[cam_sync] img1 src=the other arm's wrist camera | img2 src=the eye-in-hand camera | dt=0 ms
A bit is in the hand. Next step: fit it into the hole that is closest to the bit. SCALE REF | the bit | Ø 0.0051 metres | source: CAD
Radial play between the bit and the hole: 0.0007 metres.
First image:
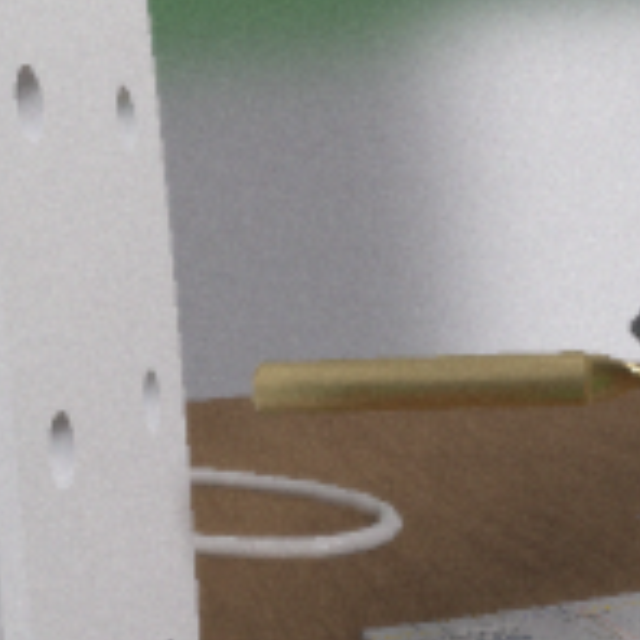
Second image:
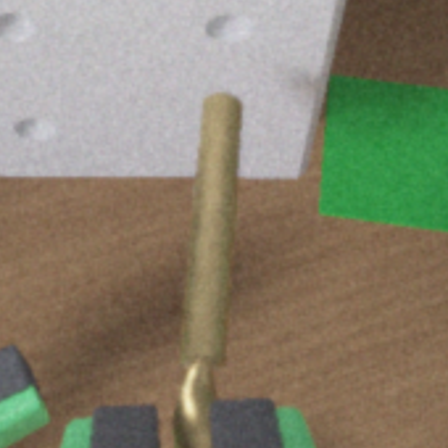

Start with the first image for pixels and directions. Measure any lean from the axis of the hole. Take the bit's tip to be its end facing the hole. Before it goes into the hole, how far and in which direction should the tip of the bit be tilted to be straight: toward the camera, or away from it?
5.2° toward the camera

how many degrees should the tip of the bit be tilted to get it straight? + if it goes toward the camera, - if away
+5.2°

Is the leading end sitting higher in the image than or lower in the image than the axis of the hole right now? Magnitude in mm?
higher, 1 mm

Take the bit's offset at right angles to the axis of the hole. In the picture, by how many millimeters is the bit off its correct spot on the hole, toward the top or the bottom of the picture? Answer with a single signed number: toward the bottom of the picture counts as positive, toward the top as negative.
-1 mm

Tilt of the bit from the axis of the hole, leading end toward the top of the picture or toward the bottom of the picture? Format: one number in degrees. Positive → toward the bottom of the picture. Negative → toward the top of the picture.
-0.8

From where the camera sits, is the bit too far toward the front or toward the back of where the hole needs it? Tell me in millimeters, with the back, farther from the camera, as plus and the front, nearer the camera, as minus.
-1 mm

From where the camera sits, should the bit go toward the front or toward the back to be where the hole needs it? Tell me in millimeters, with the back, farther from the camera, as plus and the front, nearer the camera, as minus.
+1 mm
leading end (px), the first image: [258, 388]
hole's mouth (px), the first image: [151, 401]
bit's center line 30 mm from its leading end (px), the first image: [562, 379]
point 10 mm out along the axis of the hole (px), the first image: [248, 397]
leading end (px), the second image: [222, 100]
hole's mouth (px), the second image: [230, 28]
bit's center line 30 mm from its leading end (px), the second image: [203, 341]
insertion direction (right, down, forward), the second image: [0.01, -0.82, 0.57]
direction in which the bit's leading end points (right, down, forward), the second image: [0.10, -0.82, 0.56]
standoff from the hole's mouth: 11 mm
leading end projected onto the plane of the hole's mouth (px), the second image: [221, 24]
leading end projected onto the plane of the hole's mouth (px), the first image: [147, 393]
